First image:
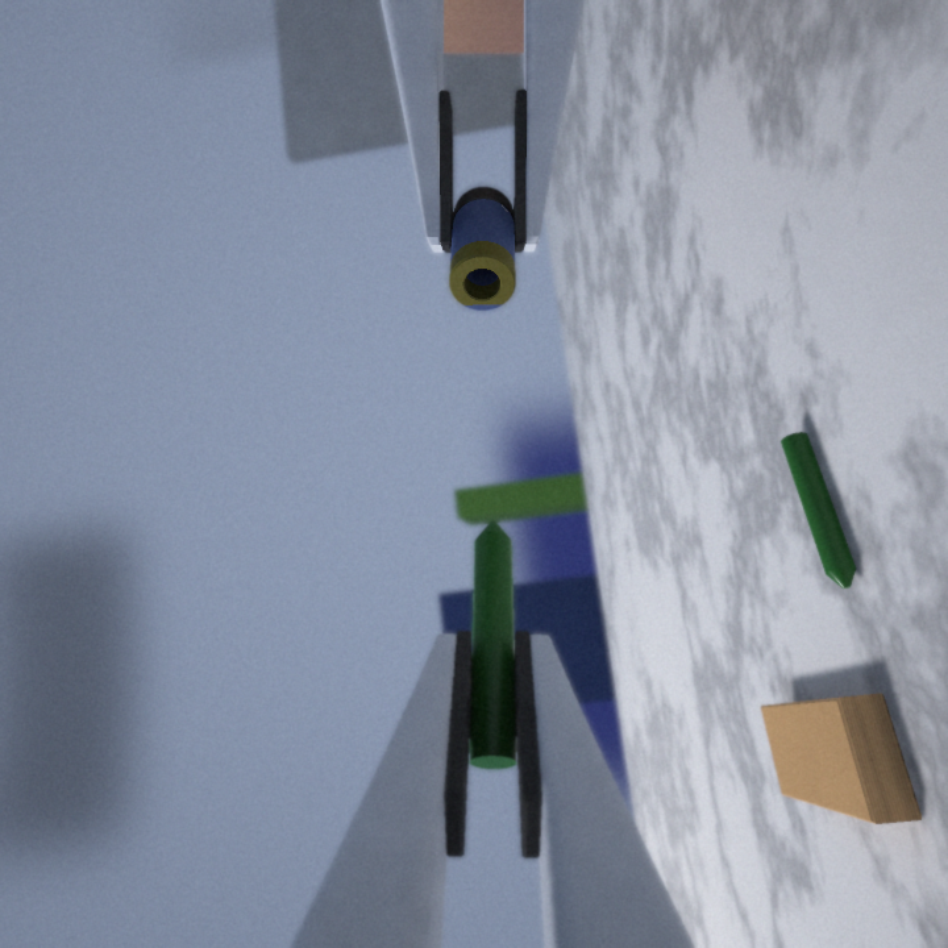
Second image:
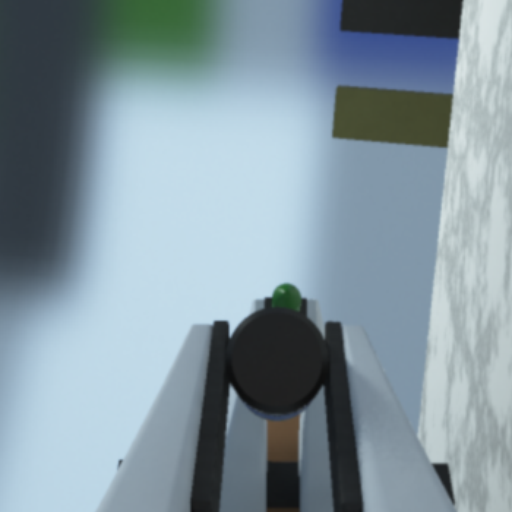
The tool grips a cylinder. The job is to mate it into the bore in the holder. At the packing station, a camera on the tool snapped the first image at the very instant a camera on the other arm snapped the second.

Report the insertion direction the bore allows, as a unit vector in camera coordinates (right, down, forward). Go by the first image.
[0.02, -0.77, 0.63]
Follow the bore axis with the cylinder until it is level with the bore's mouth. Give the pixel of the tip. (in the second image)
(290, 246)
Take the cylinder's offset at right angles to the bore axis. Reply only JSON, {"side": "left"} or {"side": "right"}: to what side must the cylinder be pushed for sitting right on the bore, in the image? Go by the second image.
{"side": "left"}
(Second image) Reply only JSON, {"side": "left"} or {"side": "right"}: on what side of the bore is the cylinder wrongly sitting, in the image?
{"side": "right"}
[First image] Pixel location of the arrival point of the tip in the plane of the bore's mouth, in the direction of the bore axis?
(493, 366)
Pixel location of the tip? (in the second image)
(286, 294)
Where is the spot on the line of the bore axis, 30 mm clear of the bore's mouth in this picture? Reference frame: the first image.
(480, 404)
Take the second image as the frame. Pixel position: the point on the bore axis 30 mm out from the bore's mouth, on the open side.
(276, 392)
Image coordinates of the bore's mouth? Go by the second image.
(276, 377)
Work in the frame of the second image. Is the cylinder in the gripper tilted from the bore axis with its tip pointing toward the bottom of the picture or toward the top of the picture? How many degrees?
0 deg
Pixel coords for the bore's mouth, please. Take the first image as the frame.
(482, 284)
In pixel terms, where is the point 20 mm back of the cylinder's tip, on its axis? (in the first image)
(493, 637)
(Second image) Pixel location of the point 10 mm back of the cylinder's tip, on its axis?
(286, 303)
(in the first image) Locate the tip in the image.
(493, 523)
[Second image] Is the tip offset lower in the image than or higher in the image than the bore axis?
Higher
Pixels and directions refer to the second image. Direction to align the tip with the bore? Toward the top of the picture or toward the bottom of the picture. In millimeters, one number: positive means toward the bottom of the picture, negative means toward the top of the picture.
20
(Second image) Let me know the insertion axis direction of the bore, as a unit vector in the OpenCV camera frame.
[-0.01, -0.39, -0.92]
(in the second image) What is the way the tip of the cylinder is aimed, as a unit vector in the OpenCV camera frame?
[-0.01, -0.39, -0.92]
